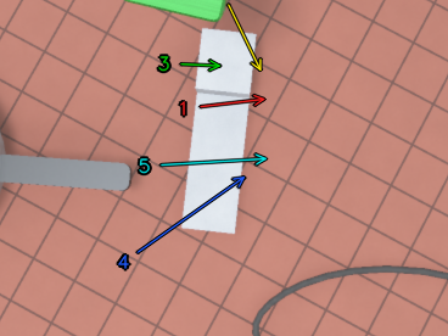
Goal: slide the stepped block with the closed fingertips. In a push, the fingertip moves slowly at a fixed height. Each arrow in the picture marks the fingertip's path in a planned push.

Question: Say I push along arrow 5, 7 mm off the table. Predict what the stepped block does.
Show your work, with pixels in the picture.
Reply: The push goes from [161, 165] to [265, 158].
In the picture, it goes mostly right.
The center of mass is at [222, 104].
The push's line passes below the center of mass.
Pushing right, below the center of mass, turns it counterclockwise.
Answer: It slides, and turns counterclockwise by about 45° (seen from above).
